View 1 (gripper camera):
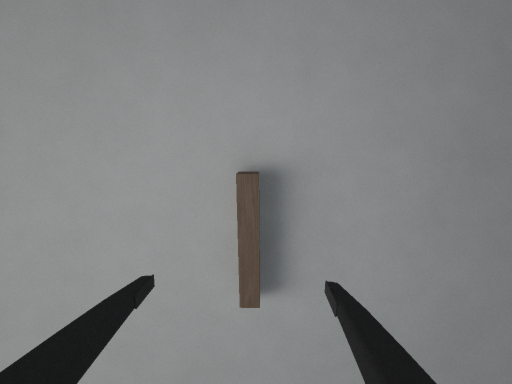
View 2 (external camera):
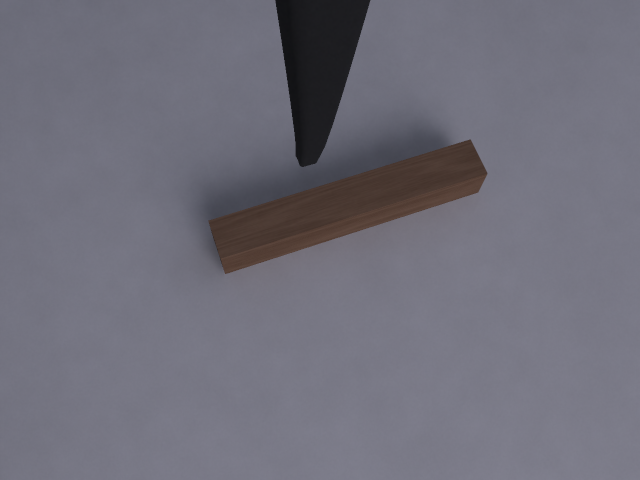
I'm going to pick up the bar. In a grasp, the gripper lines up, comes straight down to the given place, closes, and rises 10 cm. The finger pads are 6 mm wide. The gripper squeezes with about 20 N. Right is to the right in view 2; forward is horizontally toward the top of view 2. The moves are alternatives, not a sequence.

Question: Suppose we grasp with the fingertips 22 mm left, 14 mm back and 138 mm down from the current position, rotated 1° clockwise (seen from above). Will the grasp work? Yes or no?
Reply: Yes

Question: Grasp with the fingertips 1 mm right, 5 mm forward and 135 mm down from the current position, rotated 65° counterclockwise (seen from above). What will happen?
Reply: A finger hits the bar on the way in.

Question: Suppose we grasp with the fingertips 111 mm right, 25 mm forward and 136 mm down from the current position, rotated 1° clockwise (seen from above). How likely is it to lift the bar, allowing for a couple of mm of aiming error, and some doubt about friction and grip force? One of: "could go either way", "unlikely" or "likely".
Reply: unlikely

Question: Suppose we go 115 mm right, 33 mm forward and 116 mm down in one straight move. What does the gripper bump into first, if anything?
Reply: Nothing

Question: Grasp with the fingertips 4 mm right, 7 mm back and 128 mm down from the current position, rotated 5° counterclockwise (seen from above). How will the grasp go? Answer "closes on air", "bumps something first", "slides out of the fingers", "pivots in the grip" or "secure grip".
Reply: secure grip
